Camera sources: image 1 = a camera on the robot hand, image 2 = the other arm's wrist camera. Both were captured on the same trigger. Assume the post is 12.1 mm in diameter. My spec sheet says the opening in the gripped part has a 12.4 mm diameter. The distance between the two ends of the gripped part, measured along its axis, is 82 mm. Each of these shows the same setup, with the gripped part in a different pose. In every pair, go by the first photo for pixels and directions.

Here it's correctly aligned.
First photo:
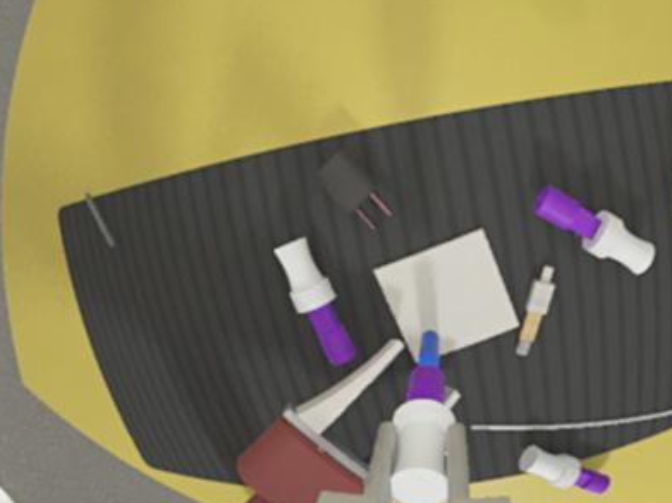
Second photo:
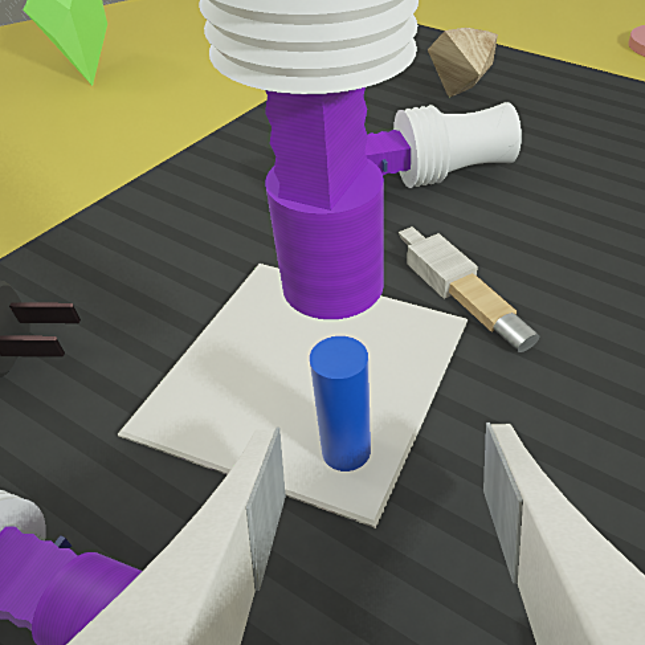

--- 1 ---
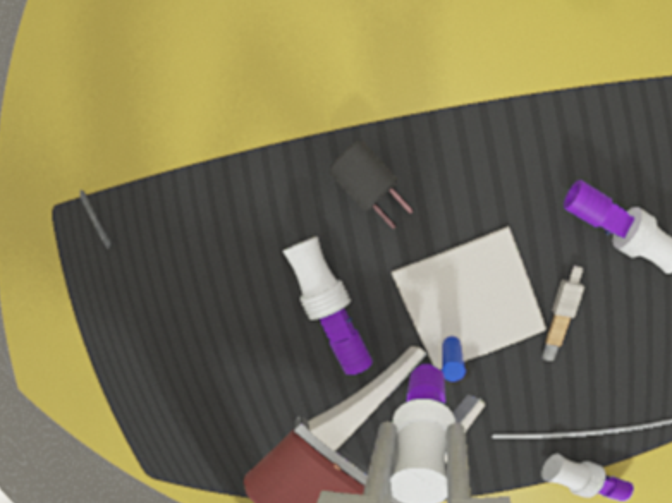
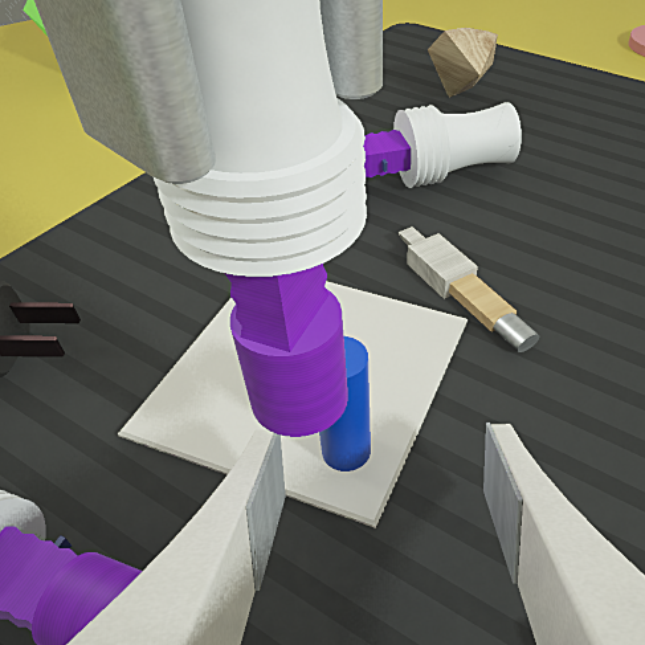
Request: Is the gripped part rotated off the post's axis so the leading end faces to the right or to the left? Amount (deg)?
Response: 0°
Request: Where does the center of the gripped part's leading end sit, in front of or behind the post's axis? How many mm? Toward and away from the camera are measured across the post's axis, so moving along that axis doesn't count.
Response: Behind, 4 mm

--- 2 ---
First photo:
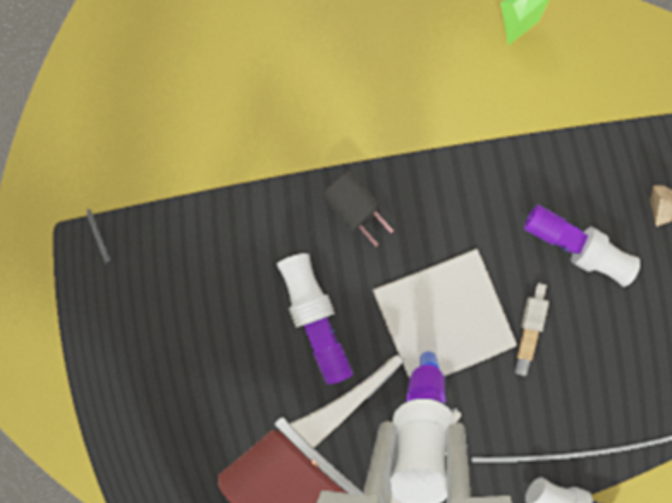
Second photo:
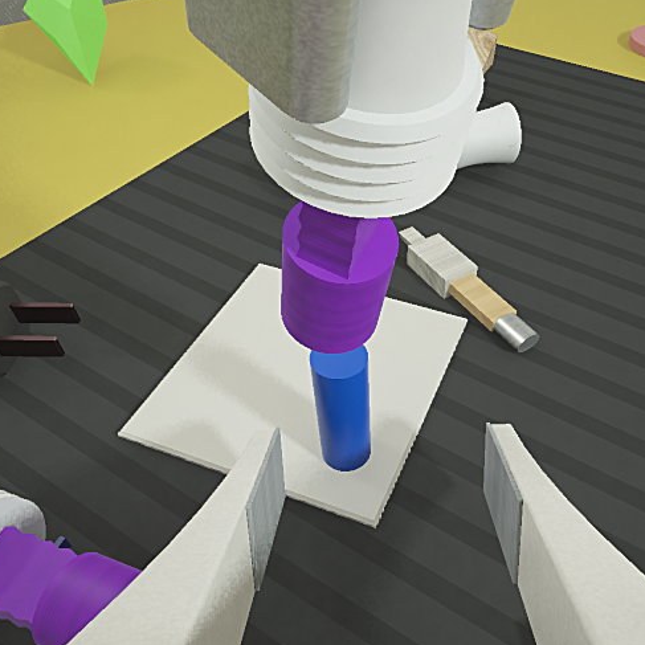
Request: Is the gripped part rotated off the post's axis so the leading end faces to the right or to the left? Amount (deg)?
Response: Right, 3°
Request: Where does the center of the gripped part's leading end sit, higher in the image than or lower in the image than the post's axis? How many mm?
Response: 0 mm

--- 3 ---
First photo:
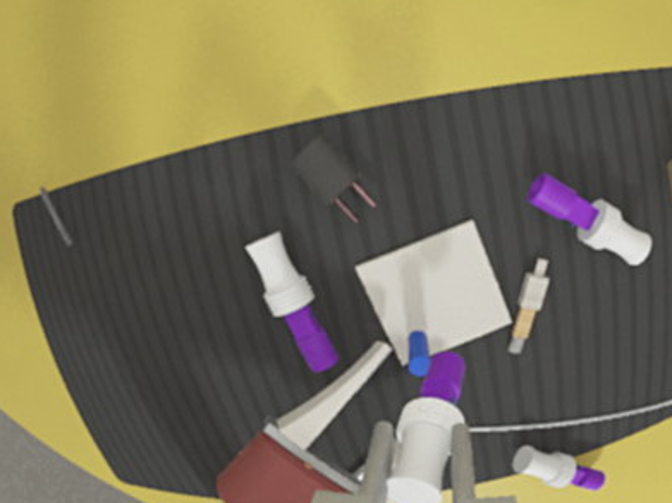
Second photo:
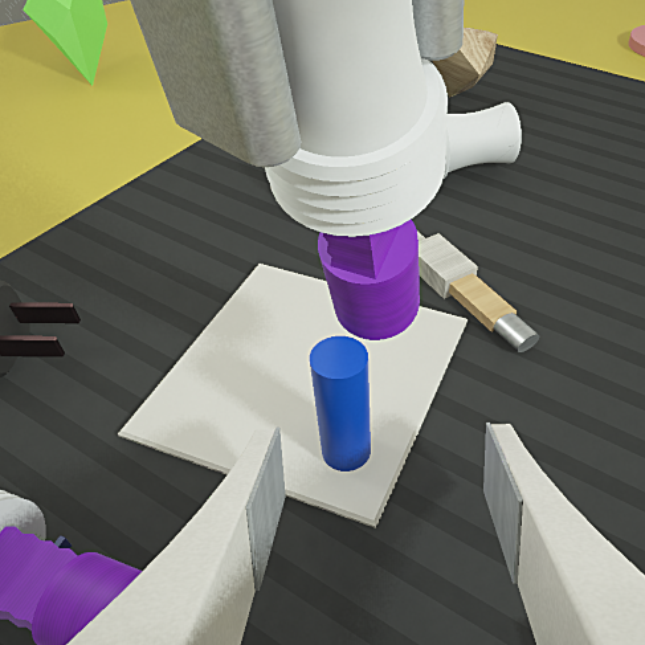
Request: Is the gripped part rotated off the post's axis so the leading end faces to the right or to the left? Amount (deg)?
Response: Right, 16°
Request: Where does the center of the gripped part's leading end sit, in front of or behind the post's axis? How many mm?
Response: In front, 1 mm
